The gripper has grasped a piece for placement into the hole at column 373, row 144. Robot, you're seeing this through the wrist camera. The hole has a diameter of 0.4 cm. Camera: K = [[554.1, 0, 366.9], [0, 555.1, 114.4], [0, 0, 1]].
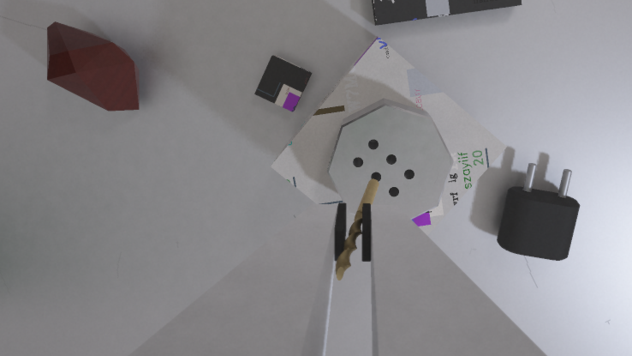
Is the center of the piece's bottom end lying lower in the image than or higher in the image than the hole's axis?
lower
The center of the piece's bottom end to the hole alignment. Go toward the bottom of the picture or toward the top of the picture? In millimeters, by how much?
4.7 mm up
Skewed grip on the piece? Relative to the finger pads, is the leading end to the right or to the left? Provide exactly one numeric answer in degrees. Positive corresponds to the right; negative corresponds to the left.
8
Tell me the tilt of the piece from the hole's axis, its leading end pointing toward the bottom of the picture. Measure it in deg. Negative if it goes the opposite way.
-5
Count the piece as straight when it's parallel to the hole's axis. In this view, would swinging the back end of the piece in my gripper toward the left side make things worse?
Yes
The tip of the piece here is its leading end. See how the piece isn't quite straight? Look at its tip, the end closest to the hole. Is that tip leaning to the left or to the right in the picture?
Right
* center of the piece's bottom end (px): [373, 183]
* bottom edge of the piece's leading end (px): [373, 188]
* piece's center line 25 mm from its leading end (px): [361, 215]
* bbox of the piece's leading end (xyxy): [368, 178, 379, 188]
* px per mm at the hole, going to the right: 2.6
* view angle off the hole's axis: 11°
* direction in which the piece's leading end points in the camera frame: [0.14, -0.22, 0.96]
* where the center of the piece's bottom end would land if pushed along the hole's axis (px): [372, 156]
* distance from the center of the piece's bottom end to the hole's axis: 4.8 mm
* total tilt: 9°
